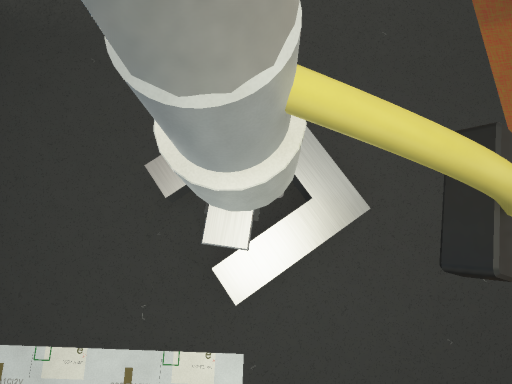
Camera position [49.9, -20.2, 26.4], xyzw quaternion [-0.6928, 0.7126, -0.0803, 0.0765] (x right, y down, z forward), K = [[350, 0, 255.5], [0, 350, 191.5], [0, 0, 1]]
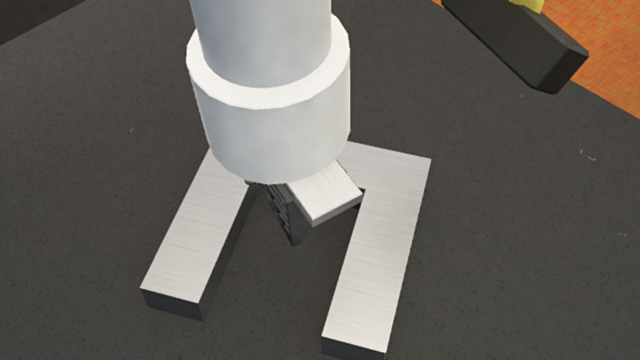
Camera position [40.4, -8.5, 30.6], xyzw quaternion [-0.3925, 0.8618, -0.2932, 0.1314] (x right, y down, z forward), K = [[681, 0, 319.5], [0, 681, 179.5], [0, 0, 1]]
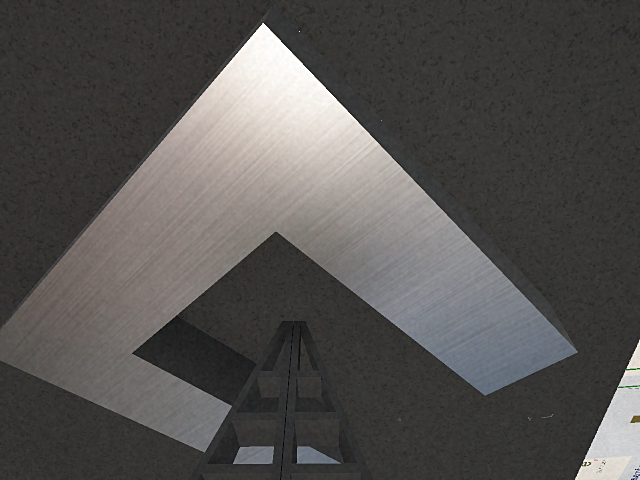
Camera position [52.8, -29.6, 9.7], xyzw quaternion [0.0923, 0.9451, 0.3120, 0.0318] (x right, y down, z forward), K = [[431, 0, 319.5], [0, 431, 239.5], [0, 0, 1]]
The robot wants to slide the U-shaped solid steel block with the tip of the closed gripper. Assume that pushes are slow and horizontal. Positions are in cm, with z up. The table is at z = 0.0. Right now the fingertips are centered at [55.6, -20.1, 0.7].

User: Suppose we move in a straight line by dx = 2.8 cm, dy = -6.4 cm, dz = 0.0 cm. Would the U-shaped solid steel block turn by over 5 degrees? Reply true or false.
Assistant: false
